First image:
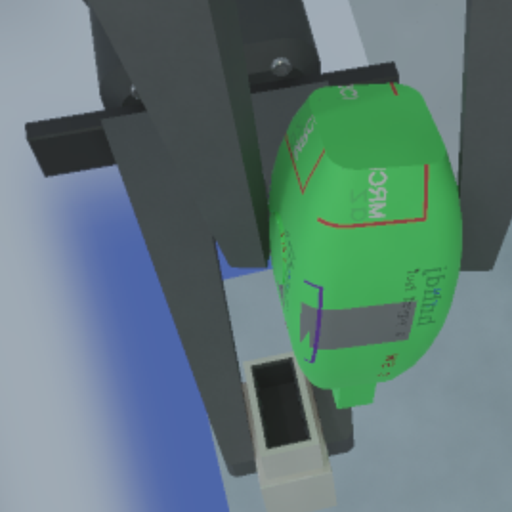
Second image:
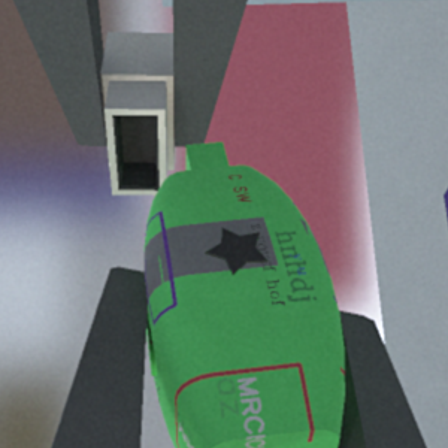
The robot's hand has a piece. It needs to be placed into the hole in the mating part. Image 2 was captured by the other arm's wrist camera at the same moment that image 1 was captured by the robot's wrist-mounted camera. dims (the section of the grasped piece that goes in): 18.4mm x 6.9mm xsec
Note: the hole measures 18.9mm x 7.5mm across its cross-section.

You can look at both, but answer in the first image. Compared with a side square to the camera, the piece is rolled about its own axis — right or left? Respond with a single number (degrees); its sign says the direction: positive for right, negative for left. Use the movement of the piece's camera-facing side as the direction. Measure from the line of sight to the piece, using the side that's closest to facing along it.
19

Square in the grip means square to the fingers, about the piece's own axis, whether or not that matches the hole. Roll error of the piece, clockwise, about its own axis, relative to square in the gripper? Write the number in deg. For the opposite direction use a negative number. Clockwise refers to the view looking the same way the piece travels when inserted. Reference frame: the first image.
-17

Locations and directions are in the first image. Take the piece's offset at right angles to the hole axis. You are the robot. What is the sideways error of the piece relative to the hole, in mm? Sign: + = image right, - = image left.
+13 mm

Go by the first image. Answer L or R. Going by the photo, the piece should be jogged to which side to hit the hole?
L

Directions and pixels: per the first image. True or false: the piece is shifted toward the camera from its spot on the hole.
False

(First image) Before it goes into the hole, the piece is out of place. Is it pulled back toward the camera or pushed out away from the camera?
Pushed out

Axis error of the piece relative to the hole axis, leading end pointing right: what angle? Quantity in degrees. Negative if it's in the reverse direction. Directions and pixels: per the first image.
-9

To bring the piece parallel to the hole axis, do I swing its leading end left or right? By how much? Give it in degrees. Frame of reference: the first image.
Right, 9°

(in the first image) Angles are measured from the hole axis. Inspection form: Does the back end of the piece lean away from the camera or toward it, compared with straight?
The back end leans 2° away from the camera.

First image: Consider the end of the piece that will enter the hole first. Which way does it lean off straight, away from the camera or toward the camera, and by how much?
Toward the camera, 2°
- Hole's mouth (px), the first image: (280, 401)
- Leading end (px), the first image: (343, 370)
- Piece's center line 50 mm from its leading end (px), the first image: (370, 169)
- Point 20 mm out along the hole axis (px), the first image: (267, 341)
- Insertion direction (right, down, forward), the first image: [0.01, 0.60, 0.80]
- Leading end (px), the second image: (203, 178)
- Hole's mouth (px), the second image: (137, 154)
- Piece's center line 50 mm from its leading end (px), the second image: (256, 412)
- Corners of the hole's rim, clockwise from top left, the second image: (115, 117), (154, 117), (156, 188), (121, 188)
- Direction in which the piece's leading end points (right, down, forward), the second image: [-0.11, -0.69, 0.72]
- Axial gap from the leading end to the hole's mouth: 0.6 cm
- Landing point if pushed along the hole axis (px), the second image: (203, 156)
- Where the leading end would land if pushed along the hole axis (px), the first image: (345, 388)

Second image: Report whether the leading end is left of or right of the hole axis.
Right

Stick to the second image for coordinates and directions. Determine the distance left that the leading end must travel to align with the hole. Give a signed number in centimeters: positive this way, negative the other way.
1.3

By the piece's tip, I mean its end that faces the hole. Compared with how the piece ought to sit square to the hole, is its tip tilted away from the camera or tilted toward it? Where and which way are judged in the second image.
Away from the camera

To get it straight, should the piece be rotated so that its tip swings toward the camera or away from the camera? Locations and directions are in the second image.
Toward the camera
